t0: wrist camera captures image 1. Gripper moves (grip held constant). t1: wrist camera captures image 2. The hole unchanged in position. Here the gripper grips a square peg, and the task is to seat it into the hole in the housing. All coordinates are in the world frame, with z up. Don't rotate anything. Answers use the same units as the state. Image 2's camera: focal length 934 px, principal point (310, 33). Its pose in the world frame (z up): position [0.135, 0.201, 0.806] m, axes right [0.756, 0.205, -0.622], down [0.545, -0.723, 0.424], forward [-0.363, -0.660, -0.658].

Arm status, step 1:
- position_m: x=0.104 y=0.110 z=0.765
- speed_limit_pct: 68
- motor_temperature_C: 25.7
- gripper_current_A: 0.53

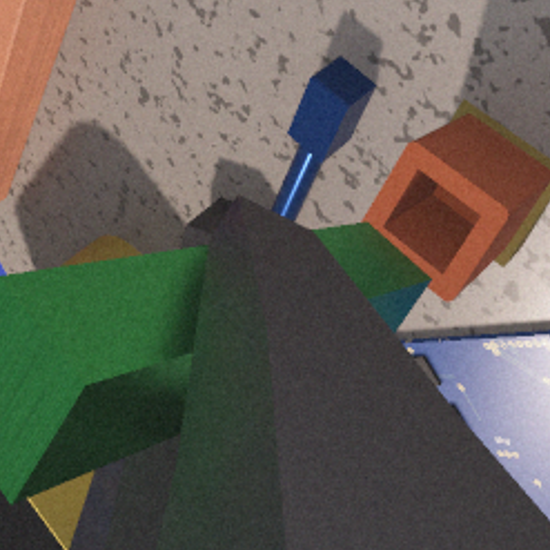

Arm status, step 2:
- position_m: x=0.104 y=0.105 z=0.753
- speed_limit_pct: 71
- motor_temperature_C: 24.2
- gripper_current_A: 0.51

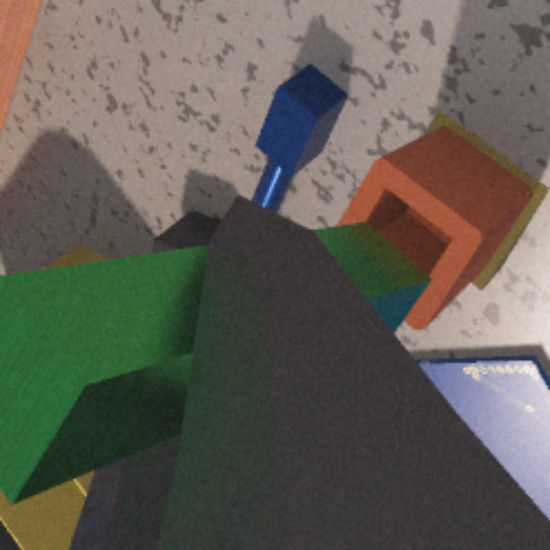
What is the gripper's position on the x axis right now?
0.104
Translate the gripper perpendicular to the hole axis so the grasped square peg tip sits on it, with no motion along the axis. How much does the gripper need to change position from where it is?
x=-0.002 y=0.001 z=0.000
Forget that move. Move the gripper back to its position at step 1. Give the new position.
x=0.104 y=0.110 z=0.765
